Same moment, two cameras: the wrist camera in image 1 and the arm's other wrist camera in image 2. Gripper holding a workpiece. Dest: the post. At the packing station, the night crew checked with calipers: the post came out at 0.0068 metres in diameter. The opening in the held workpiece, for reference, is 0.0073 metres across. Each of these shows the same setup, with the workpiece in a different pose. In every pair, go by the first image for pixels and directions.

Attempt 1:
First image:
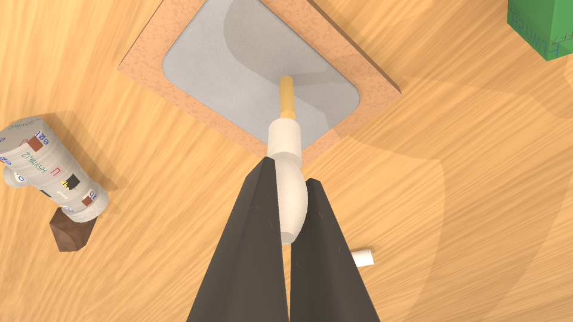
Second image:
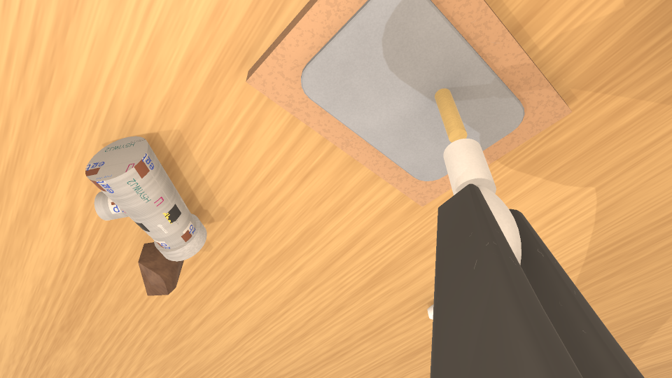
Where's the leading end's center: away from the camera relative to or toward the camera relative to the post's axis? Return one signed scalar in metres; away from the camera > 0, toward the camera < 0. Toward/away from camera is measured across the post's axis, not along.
-0.0021
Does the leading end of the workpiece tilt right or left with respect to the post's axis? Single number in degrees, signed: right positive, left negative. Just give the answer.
1.8
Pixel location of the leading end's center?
[284, 129]
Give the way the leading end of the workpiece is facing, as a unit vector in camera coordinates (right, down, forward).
[0.00, -0.71, 0.70]

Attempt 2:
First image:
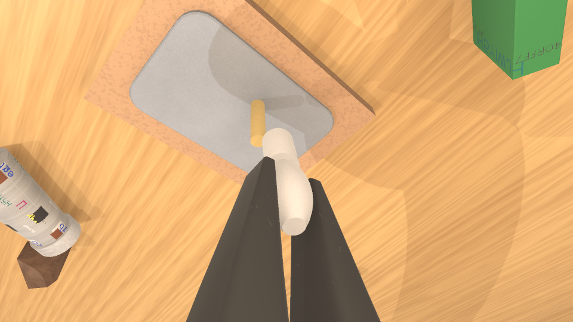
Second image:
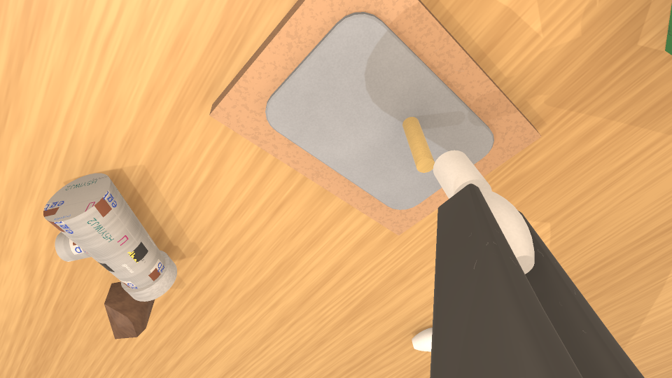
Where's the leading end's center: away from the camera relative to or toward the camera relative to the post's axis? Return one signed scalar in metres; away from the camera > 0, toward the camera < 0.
-0.0017
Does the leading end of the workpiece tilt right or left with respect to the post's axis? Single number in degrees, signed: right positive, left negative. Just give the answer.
-3.0
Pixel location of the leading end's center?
[277, 141]
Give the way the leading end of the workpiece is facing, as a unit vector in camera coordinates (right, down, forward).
[-0.12, -0.54, 0.83]

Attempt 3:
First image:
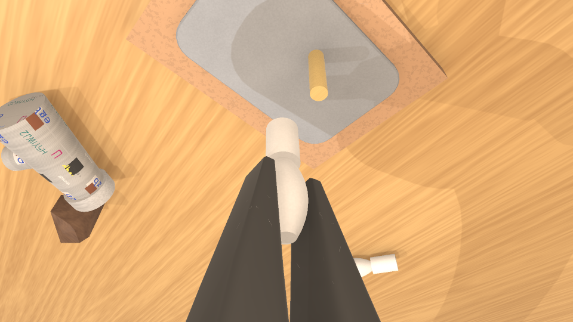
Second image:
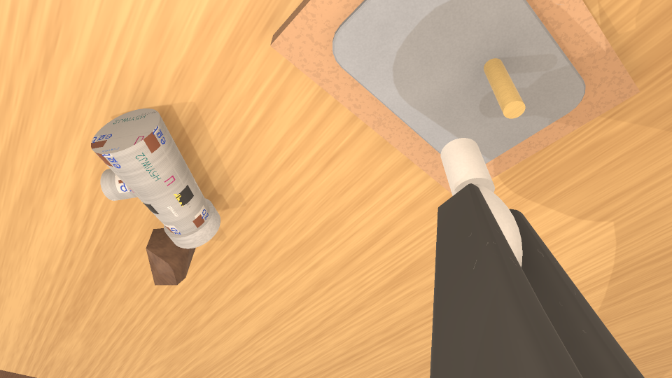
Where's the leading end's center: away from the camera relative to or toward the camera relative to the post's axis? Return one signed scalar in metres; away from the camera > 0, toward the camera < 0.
0.0168
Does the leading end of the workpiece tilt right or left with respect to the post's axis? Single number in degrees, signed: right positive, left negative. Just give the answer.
-2.6
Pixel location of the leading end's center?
[282, 129]
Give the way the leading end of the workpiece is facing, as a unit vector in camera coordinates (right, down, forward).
[-0.03, -0.72, 0.70]

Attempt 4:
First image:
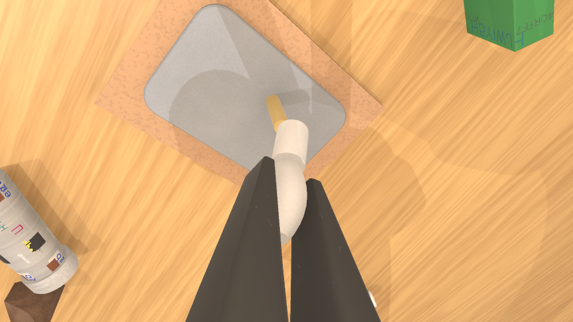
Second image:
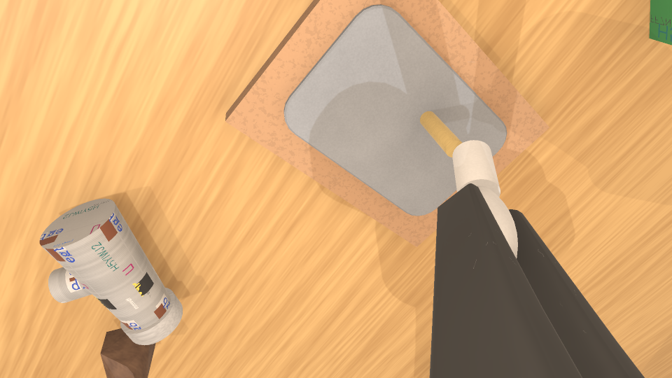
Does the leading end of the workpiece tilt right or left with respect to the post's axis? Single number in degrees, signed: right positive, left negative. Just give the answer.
19.4
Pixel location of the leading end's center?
[292, 131]
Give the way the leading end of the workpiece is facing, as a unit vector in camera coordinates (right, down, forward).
[0.11, -0.70, 0.70]

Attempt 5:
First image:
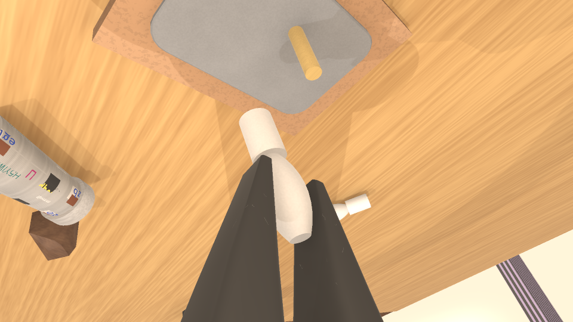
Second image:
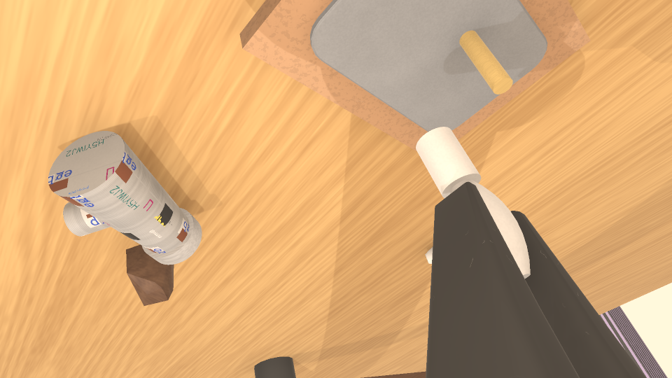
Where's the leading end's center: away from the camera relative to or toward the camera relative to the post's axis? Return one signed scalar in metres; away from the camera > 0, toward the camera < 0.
0.0045
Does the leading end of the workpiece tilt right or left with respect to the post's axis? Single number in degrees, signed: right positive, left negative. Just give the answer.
-4.1
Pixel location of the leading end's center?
[254, 119]
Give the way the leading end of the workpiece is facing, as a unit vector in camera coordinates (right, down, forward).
[-0.33, -0.80, 0.50]
